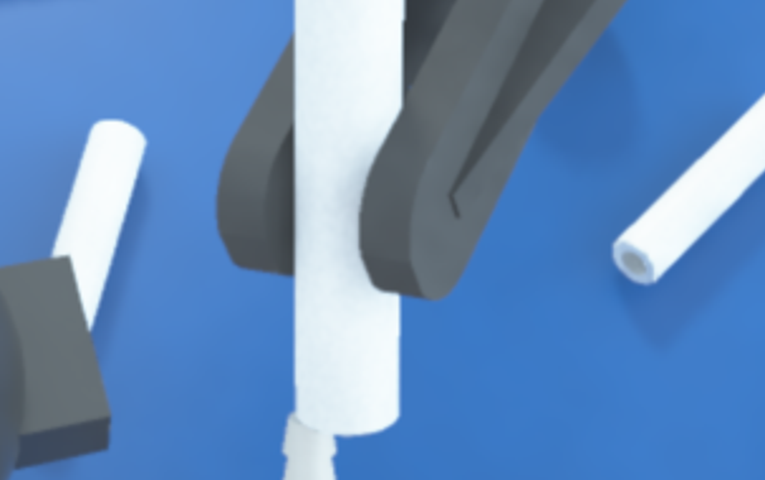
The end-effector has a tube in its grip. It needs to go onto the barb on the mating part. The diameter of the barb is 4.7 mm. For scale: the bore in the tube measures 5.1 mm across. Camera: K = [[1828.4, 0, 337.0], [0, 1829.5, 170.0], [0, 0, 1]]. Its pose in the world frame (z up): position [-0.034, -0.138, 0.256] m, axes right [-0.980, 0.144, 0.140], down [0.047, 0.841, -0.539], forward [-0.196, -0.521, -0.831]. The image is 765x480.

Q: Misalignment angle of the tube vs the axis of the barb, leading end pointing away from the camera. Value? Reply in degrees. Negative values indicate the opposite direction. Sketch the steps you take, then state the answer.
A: If it were straight, the tube would be seen about 68° from end-on
It's seen about 68° from end-on
Its rear end leans 68 - 68 = 0°
Answer: 0
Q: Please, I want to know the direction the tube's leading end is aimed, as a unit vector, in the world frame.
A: [0.00, 0.69, -0.73]
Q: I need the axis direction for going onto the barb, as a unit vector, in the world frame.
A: [0.00, 0.69, -0.73]
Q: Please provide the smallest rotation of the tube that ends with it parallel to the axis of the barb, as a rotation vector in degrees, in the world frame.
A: [0, 0, 0]
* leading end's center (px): (346, 417)
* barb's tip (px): (309, 417)
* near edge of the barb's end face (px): (309, 425)
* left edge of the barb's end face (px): (288, 417)
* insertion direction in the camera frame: [0.00, 0.97, 0.25]
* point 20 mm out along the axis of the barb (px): (309, 198)
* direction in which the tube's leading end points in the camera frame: [0.00, 0.97, 0.25]
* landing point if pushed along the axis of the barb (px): (346, 418)
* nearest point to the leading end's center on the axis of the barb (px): (309, 415)
